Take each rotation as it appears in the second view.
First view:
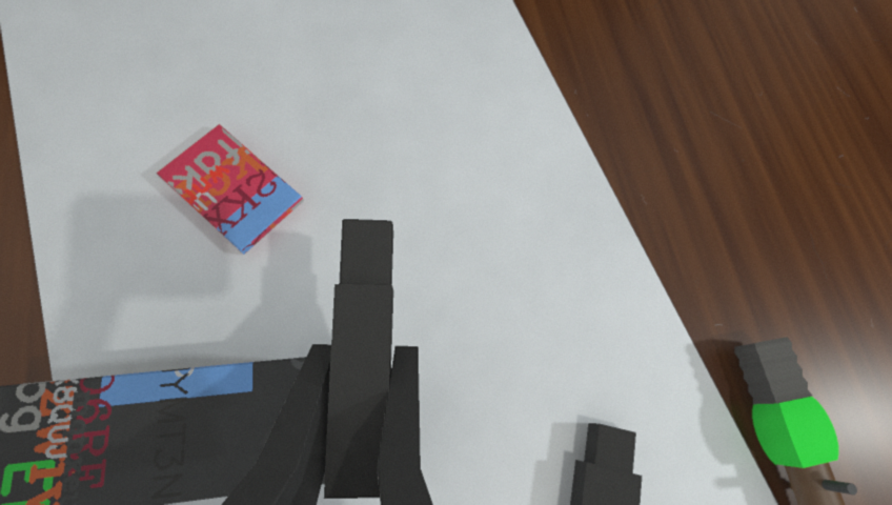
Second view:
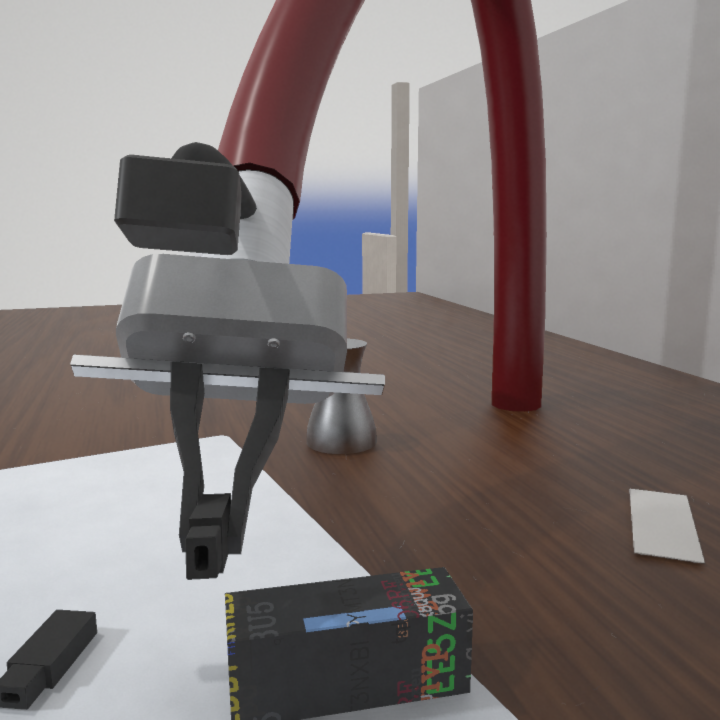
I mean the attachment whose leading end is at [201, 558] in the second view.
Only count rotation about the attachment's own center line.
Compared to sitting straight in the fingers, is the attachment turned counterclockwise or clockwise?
Counterclockwise
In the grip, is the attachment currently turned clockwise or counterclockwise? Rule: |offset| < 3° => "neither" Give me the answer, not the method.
Counterclockwise
